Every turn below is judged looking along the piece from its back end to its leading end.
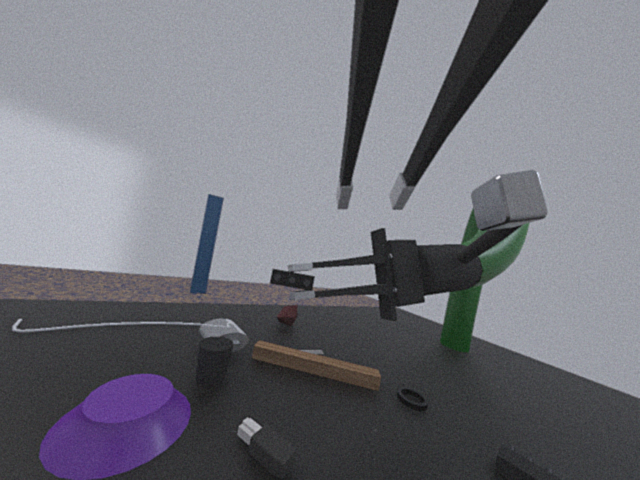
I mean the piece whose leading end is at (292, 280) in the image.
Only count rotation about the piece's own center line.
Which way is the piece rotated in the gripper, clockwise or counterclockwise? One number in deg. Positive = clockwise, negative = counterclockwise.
-14.9

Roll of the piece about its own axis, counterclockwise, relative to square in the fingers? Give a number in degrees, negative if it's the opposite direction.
14.9
